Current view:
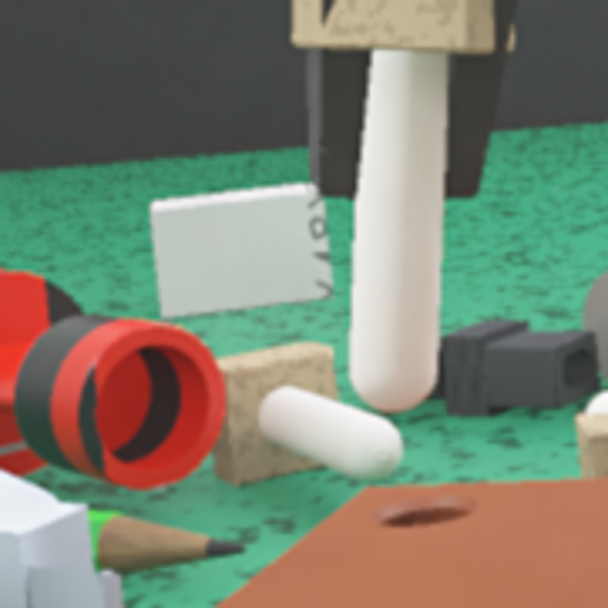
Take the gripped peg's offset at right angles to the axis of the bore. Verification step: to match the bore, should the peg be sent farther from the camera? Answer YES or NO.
YES

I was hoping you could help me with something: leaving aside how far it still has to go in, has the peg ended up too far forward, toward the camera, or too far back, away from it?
forward

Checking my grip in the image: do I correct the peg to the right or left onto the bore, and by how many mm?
Right, 2.6 mm

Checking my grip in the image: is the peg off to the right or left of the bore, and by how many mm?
Left, 2.6 mm

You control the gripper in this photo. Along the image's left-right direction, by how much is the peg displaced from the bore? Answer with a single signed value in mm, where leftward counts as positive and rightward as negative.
+2.6 mm

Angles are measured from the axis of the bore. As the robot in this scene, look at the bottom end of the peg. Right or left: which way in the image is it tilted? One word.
left

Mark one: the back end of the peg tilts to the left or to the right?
right
